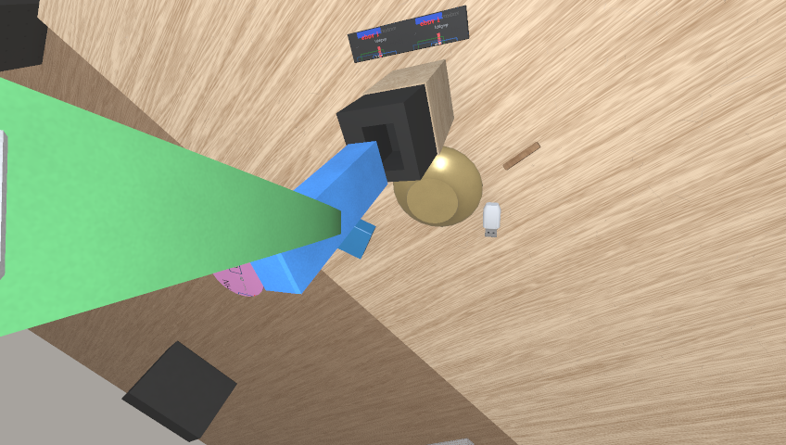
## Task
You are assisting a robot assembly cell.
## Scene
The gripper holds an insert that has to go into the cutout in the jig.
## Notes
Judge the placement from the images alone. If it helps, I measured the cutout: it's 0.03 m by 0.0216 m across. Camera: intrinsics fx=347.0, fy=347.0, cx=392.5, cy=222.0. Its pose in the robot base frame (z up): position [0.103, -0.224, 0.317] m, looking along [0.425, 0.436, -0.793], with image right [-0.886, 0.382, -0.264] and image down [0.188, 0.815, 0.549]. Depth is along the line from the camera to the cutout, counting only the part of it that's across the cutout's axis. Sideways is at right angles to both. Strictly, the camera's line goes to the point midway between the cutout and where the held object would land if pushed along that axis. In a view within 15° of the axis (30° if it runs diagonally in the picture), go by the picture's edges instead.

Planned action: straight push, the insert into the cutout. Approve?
Yes. It's lined up and straight, so guide it straight in.
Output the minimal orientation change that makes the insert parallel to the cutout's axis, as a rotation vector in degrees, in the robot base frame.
[0, 0, 0]
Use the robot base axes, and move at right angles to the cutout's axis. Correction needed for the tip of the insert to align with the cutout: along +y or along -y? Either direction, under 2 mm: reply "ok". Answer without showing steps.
ok
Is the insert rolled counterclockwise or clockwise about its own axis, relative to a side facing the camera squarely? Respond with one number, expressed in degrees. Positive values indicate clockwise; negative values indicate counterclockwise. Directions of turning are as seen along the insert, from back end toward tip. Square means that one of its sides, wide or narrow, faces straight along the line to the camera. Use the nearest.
35
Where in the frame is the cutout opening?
(383, 148)
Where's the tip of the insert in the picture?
(369, 163)
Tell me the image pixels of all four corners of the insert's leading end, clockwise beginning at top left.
(351, 145), (375, 142), (386, 181), (363, 182)
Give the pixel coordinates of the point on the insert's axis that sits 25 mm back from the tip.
(349, 183)
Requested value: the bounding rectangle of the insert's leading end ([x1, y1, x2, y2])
[351, 142, 386, 182]
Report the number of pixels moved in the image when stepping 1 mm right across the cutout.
1.6
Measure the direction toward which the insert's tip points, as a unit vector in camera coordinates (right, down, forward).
[0.36, -0.55, 0.75]
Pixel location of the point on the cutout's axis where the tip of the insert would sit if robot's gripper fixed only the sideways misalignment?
(370, 162)
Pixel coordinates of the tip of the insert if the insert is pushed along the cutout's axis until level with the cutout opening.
(382, 149)
